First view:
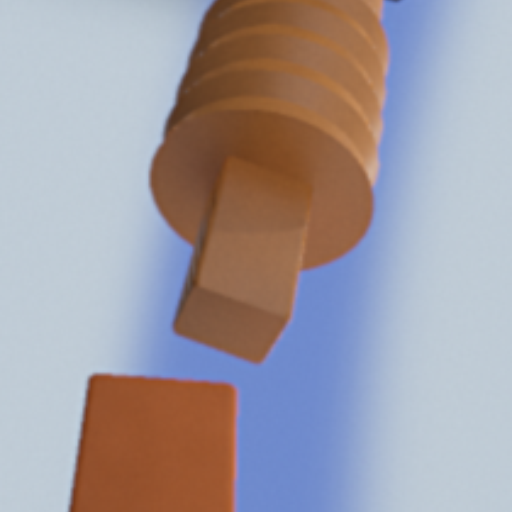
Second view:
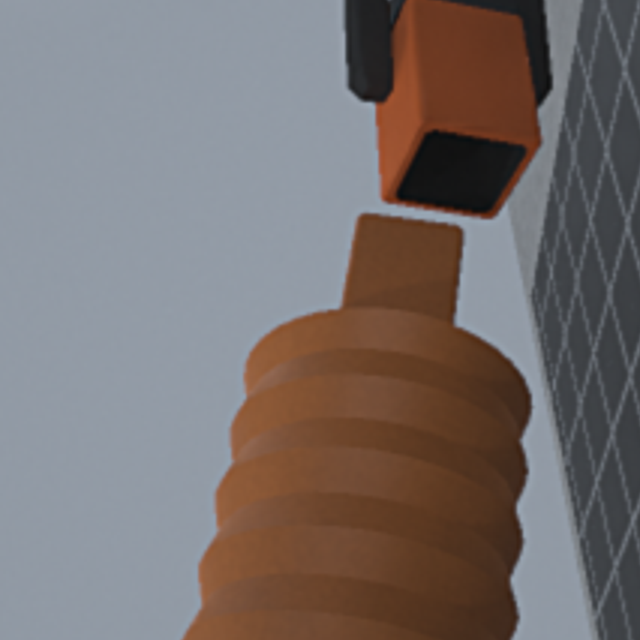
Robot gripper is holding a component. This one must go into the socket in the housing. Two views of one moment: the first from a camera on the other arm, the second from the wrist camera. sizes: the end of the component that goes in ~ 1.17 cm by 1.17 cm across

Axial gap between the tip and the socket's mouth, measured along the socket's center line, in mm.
11.1 mm

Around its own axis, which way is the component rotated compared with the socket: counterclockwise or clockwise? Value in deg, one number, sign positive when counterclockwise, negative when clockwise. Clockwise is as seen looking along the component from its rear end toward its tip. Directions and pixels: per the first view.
+13.9

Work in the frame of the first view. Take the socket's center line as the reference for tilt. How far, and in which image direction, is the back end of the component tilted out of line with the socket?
9.8° to the right

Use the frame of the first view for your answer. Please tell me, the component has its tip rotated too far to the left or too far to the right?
Too far to the left.

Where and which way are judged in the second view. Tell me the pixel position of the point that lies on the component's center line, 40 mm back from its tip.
(356, 590)

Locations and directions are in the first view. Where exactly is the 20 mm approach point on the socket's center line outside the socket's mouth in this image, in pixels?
(176, 248)

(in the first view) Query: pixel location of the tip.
(228, 326)

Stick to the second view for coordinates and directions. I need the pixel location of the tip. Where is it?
(406, 250)

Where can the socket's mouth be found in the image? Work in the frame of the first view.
(163, 410)

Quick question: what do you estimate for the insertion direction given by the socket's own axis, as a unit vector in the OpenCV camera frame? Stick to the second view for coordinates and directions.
[0.00, -0.83, 0.55]

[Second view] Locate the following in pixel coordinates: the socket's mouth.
(459, 173)

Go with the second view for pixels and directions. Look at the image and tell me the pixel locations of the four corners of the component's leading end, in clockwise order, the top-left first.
(360, 211), (463, 225), (450, 286), (355, 273)

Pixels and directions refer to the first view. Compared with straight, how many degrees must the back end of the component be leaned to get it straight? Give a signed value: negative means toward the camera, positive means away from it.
-2.2°

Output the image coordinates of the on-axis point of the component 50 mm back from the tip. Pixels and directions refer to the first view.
(291, 48)

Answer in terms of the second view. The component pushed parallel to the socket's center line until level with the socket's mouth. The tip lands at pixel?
(401, 174)

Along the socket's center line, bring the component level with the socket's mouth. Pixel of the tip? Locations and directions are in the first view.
(225, 423)

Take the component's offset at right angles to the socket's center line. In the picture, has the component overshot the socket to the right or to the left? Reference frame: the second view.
It has overshot to the left.

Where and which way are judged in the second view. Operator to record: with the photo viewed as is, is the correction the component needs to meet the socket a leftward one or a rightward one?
Rightward
